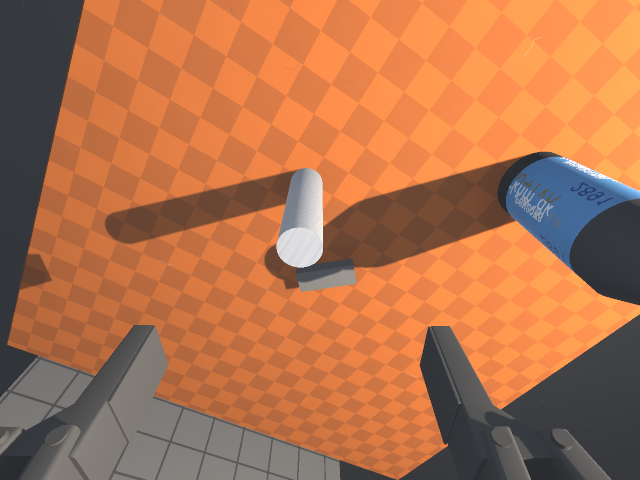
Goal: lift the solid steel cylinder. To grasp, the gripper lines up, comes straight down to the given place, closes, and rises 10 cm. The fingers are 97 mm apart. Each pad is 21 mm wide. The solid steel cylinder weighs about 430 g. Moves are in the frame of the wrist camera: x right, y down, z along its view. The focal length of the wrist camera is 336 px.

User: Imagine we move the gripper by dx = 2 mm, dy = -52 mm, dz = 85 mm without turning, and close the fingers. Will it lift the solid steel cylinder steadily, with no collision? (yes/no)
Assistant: yes

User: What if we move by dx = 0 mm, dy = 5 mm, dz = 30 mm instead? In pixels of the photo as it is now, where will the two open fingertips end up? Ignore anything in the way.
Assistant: (192, 337) and (403, 337)

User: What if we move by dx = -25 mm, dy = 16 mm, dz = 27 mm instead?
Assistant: (134, 361) and (350, 362)
